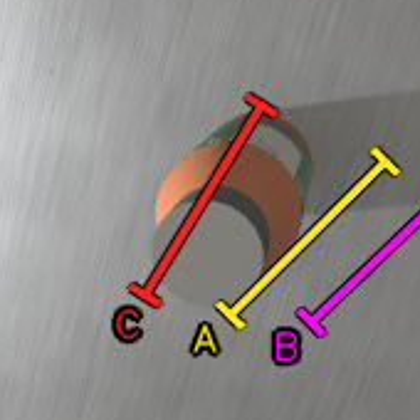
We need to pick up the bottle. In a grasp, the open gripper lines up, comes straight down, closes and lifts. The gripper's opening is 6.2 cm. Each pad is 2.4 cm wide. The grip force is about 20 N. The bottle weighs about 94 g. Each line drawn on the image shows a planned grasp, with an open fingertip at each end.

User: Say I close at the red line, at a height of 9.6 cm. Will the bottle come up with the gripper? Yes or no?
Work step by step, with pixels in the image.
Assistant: Open fingertips: (145, 295) and (261, 105)
Way in: clear.
The fingers overlap it by 1.6 cm from their tips.
Width at the pads: 2.8 cm
Once gripped, the pads press on it head-on.
Weight: about 94 g
Center of mass: (241, 196), 0.7 cm horizontally from the middle of where it's gripped
The pads can hold that.
Answer: Yes
